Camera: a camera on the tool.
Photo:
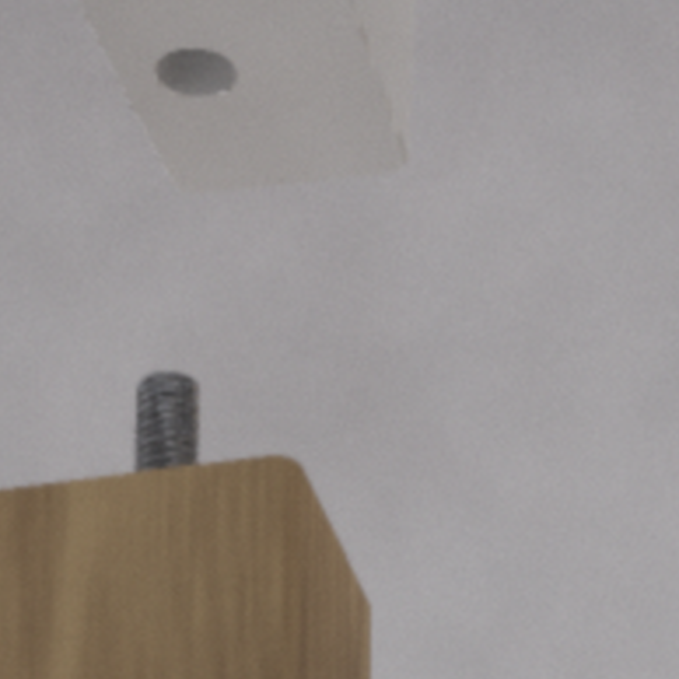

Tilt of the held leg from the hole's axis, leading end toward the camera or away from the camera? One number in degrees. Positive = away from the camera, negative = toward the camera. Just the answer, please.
+4
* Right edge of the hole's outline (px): (236, 77)
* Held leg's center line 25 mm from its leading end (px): (161, 633)
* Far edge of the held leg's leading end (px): (167, 402)
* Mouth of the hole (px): (195, 74)
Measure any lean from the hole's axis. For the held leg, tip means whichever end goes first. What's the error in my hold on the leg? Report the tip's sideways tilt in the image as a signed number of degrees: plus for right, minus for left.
-2°
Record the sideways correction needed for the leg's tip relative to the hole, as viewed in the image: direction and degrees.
Right, 2°
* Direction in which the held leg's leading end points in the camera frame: [0.02, -0.94, 0.34]
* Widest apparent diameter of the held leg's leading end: 62 px
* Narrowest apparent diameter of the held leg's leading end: 33 px
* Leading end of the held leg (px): (168, 385)
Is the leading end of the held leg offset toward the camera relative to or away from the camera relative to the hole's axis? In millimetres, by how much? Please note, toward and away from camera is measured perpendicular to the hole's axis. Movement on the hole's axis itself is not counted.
Away, 10.6 mm
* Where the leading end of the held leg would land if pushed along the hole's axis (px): (186, 139)
